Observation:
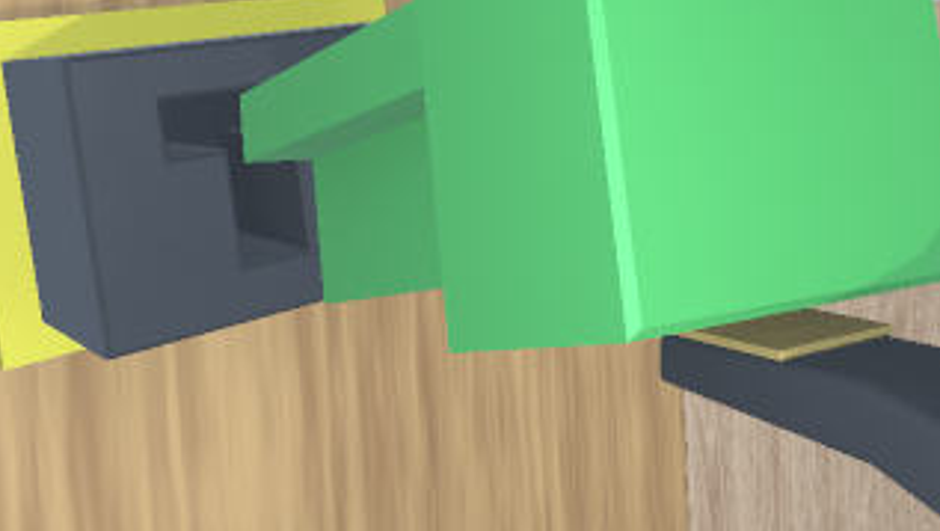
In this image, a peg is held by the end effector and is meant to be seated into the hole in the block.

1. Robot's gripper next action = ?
Swing the peg's back end 11° toward the bottom of the picture and 4° to the far side, pivoting on its tip. Turn it 8° counterclockwise, as seen from its back end. Move the peg 1.7 mm toward the top of the picture and 4.6 mm to the far side. Then guide it straight in.
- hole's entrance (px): (266, 173)
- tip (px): (351, 196)
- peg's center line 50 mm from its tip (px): (498, 151)
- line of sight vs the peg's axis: 24°
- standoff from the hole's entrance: 49.8 mm
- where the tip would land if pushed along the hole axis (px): (242, 178)
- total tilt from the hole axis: 12°
